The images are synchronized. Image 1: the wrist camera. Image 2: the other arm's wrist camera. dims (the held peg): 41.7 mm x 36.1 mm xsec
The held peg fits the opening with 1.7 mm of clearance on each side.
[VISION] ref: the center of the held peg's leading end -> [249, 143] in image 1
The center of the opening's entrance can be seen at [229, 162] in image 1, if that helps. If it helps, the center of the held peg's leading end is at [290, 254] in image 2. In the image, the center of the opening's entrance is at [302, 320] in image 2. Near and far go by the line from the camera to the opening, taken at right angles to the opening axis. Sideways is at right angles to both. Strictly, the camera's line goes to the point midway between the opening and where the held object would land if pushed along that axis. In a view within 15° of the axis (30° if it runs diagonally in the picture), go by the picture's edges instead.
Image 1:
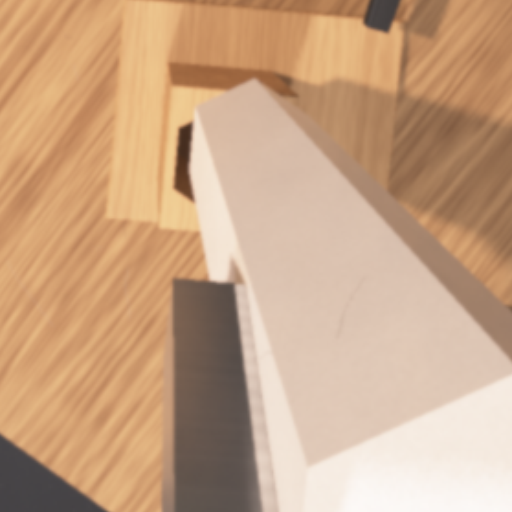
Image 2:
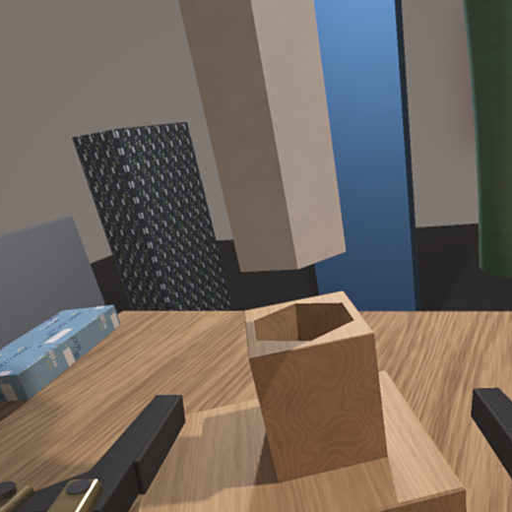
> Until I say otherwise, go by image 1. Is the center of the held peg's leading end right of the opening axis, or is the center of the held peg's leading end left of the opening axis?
right
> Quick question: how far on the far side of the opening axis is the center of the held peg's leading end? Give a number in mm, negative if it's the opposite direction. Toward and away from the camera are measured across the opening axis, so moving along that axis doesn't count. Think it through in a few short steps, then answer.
Image 1: leading end at [249, 143], opening at [229, 162]
Image 2: leading end at [290, 254], opening at [302, 320]
Let g be the gap along the axis, d the offset away from image 1's camera, and s the offset to the right in image 1
s ≈ 9.0 mm
In image 1 it looks -3.4 mm out along the axis: 0.31 g + 0.95 d - 0.05 s = -3.4
In image 2 it looks 23.7 mm out along the axis: 0.93 g + 0.3 d - 0.2 s = 23.7
Solving: g = 31.8 mm, d = -13.5 mm
=> -13.5
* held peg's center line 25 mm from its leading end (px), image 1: [262, 167]
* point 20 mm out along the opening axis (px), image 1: [236, 180]
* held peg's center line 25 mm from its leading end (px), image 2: [277, 181]
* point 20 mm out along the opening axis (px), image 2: [293, 274]
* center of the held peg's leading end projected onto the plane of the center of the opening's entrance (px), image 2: [304, 335]
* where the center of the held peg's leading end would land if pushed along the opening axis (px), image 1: [236, 119]
